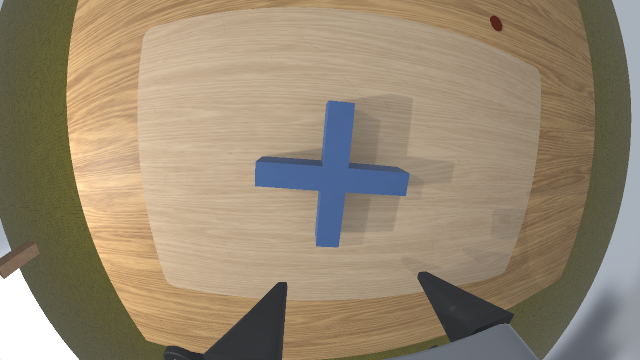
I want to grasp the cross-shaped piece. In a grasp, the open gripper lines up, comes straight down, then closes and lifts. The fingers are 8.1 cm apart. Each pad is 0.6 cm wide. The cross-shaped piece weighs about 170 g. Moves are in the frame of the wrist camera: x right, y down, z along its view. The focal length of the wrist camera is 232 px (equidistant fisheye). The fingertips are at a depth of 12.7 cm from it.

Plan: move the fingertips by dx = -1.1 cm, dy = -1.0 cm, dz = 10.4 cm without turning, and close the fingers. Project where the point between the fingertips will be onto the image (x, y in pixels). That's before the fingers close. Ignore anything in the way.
(330, 230)

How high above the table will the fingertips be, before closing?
2.1 cm

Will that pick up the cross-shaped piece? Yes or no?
Yes
